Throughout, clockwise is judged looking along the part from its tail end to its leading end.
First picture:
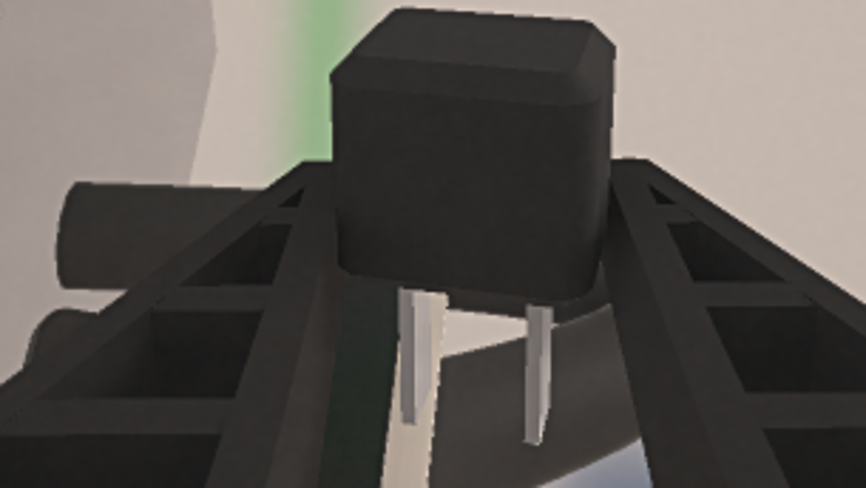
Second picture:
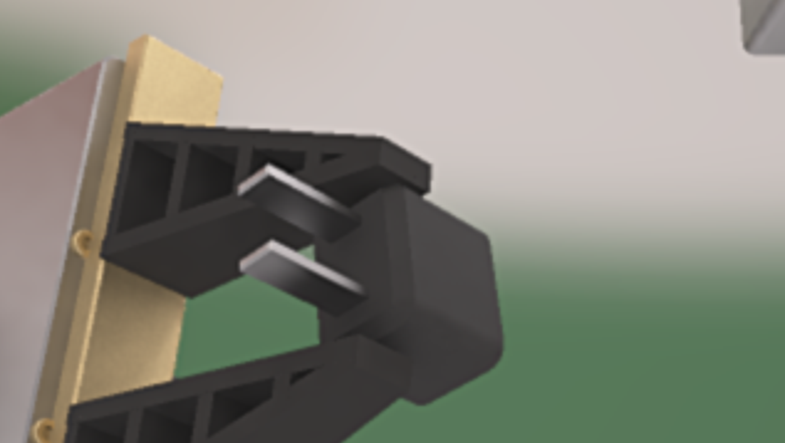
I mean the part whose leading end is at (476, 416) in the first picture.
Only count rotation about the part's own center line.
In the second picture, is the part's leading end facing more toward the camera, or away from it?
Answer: Toward
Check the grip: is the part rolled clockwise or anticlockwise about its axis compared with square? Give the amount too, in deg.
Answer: Clockwise, 14°
